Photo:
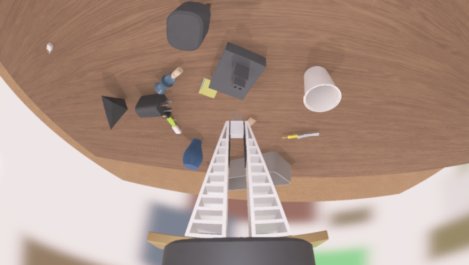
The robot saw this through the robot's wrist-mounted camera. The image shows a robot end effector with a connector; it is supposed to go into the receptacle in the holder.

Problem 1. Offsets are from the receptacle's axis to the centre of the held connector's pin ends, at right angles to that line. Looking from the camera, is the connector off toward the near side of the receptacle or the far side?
Far side

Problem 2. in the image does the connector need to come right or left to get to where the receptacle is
left

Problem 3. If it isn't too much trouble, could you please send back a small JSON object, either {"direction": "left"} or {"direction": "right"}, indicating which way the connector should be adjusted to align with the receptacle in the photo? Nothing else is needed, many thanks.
{"direction": "left"}

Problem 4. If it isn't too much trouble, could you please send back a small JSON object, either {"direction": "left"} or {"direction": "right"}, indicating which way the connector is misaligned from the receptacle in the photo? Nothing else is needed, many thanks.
{"direction": "right"}

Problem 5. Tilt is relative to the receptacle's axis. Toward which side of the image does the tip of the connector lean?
Left

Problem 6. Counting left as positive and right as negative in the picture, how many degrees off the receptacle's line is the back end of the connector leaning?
-6°
